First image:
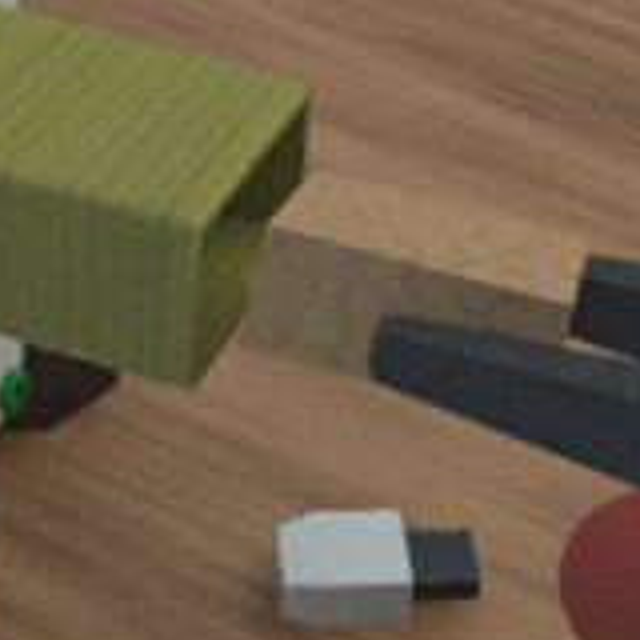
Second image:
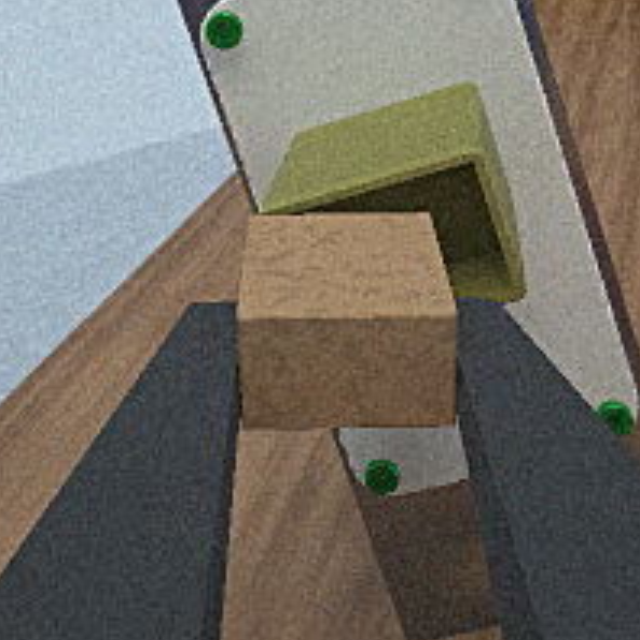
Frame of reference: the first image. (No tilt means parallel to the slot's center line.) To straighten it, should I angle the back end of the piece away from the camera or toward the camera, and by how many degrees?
Toward the camera, 6.6 degrees
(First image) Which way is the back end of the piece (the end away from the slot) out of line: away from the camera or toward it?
Away from the camera
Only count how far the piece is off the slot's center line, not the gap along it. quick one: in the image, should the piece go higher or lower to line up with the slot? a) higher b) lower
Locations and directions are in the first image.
a
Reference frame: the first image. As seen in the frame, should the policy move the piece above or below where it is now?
Above
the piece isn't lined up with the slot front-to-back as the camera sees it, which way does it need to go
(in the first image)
back, away from the camera
